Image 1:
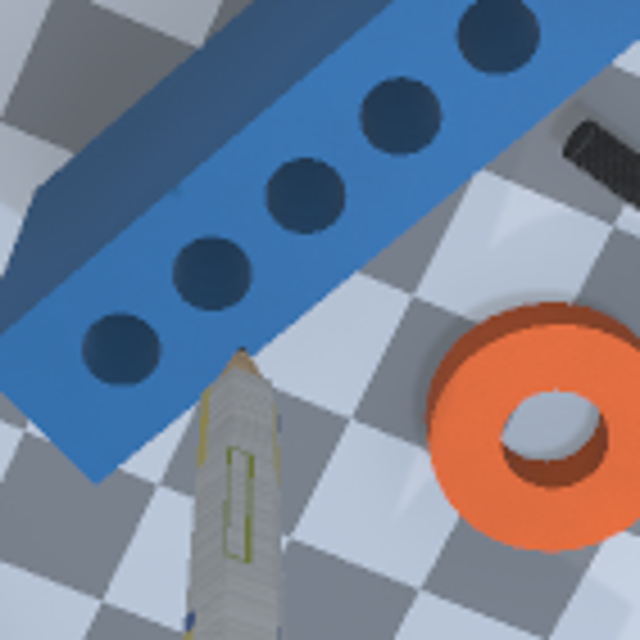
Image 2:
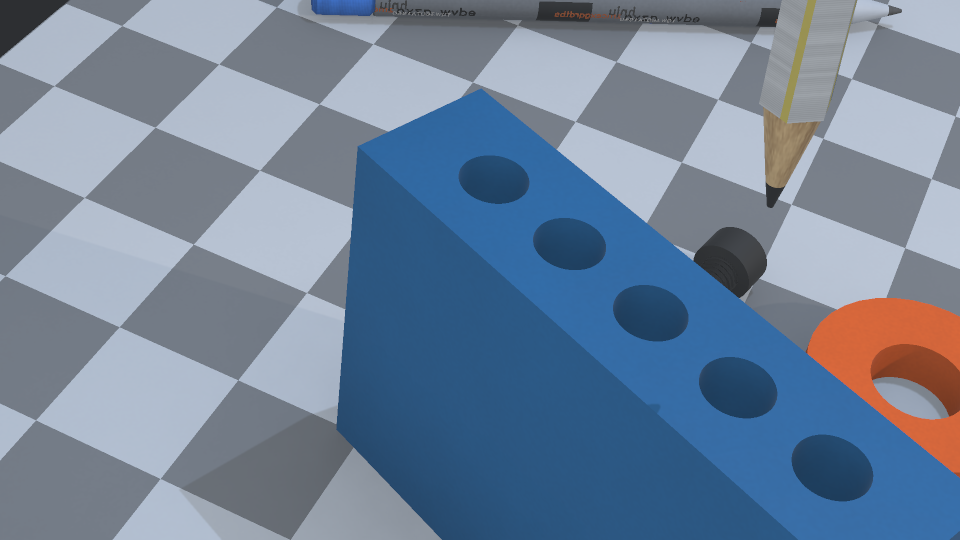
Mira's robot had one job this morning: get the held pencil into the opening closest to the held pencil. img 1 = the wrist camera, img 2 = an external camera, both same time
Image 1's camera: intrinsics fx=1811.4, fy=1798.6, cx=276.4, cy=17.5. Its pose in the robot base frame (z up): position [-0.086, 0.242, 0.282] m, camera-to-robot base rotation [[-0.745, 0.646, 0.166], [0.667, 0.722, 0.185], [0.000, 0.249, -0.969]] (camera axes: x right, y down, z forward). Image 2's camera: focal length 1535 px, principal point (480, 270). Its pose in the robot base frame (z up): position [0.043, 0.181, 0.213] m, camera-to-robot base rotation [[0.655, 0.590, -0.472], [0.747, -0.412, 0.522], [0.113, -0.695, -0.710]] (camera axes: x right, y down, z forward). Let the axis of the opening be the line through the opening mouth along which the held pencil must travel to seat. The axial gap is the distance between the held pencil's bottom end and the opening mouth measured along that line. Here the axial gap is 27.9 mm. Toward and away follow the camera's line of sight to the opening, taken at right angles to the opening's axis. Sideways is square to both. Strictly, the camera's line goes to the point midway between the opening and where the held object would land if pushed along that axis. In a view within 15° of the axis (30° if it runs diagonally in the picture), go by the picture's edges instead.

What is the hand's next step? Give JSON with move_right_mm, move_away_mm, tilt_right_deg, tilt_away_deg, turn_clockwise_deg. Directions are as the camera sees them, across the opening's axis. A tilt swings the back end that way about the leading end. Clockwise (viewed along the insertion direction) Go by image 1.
{"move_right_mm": -4.2, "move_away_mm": 2.6, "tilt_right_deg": 0, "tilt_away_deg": 4, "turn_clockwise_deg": 0}
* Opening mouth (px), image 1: (212, 274)
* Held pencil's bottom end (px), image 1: (242, 350)
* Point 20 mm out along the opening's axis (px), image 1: (206, 339)
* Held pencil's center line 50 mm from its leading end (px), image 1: (236, 561)
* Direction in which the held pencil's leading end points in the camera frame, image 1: [-0.01, -0.18, 0.98]
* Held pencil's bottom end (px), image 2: (770, 205)
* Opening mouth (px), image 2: (738, 387)
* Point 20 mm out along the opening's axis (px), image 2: (777, 280)
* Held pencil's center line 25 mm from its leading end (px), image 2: (812, 32)
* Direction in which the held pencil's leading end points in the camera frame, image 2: [-0.04, 0.71, 0.71]
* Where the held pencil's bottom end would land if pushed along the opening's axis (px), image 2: (717, 360)
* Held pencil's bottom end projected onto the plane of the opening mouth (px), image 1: (246, 257)

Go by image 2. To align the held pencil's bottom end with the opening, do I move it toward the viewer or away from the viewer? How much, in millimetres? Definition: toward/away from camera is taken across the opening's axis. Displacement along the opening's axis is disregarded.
Toward, 3.3 mm

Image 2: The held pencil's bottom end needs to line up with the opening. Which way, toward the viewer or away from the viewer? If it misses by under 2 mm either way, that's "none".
Toward
